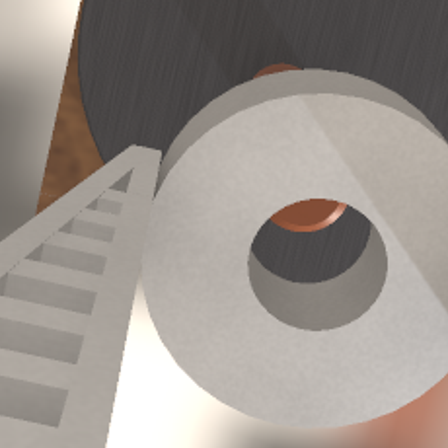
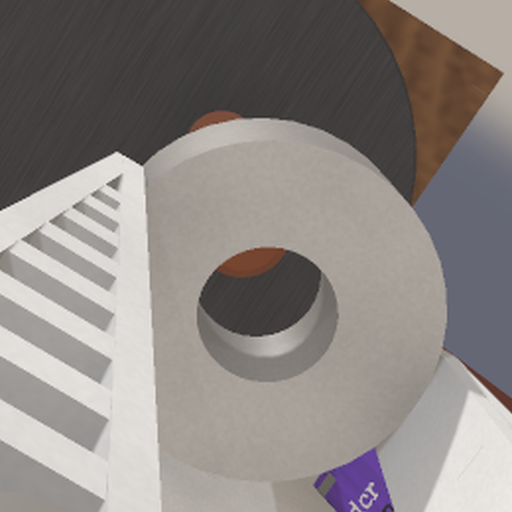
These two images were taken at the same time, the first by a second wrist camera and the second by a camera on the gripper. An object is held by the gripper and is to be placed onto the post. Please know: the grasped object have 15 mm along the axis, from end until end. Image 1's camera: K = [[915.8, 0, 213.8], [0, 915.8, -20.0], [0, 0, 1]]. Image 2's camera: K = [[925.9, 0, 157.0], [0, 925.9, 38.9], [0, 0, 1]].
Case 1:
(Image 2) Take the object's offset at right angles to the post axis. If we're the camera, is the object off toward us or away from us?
away from us
